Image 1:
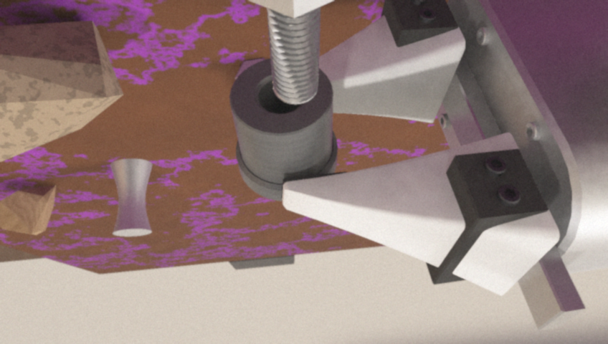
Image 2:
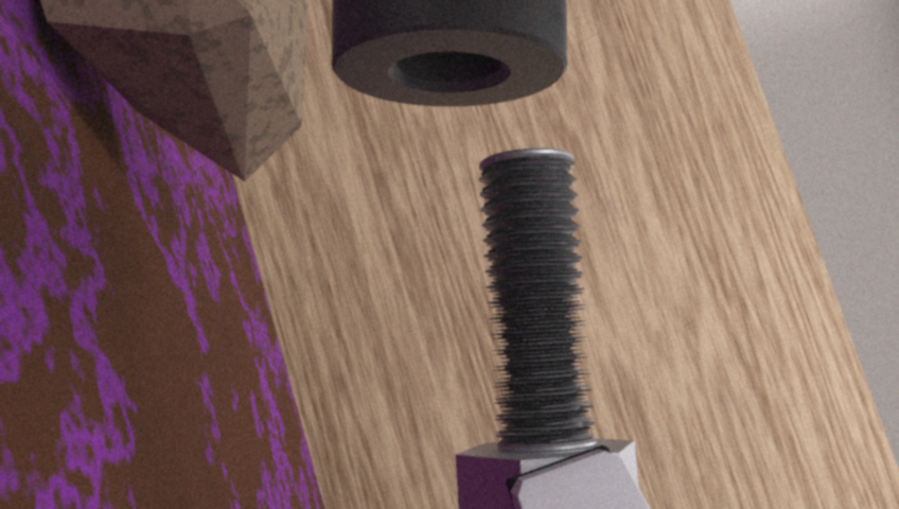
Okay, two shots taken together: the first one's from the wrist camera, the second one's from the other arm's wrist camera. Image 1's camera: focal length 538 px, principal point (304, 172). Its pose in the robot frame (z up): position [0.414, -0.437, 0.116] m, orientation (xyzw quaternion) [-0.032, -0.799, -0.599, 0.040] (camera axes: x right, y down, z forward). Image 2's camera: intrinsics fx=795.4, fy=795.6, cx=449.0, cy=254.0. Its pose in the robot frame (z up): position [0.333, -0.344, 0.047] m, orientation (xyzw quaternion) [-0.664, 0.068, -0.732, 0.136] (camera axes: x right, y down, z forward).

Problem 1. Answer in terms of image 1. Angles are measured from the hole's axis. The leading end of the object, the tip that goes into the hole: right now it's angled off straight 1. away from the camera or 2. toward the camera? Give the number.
1

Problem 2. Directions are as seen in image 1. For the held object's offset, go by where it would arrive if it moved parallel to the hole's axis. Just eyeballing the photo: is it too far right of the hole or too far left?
It's too far right.

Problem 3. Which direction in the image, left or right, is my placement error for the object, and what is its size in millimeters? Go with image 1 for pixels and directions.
Right, 3.4 mm

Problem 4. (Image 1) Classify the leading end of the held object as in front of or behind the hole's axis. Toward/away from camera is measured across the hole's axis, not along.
In front

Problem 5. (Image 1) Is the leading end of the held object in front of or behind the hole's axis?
In front
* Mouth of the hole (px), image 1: (281, 93)
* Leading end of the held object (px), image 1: (295, 87)
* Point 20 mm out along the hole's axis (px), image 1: (274, 29)
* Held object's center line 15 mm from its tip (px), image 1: (294, 37)
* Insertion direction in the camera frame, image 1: [0.03, 0.55, 0.84]
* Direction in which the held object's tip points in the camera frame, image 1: [0.00, 0.50, 0.87]
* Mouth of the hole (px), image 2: (449, 73)
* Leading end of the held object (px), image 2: (525, 159)
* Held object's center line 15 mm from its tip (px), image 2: (536, 306)
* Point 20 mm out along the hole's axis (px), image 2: (449, 260)
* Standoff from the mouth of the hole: 10.0 mm
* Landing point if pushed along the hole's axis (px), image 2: (524, 65)
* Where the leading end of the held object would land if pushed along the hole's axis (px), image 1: (297, 116)
